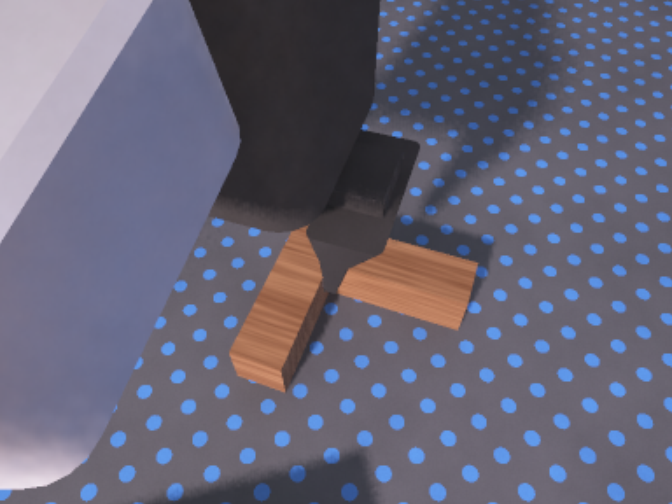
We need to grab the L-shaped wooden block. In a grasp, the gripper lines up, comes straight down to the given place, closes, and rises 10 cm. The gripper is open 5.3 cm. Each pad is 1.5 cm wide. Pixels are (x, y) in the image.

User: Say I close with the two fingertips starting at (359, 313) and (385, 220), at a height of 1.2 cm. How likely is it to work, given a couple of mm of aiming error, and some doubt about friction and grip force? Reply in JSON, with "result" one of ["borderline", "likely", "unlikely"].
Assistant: {"result": "likely"}
